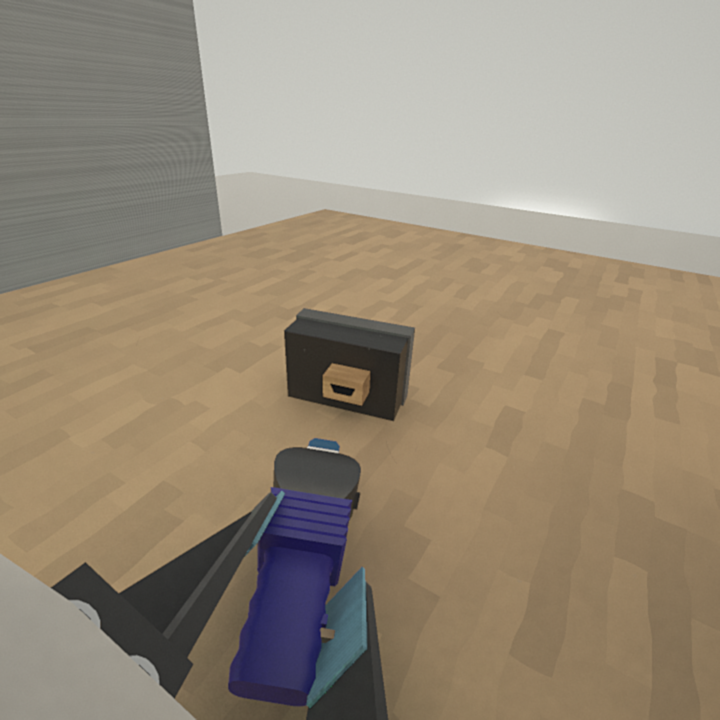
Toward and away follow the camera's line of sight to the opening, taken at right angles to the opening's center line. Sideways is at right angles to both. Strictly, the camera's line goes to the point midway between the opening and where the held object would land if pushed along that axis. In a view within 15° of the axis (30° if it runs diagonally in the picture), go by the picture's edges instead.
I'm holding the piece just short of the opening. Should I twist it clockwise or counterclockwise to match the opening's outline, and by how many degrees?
Counterclockwise, 6 degrees.
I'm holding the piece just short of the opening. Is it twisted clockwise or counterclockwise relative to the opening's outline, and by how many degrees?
Clockwise, 6 degrees.
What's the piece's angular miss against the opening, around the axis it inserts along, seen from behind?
6 degrees clockwise
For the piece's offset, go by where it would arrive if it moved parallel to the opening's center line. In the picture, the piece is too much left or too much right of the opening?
Too much right
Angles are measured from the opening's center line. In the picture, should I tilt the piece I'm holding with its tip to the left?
No
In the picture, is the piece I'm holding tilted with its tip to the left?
Yes
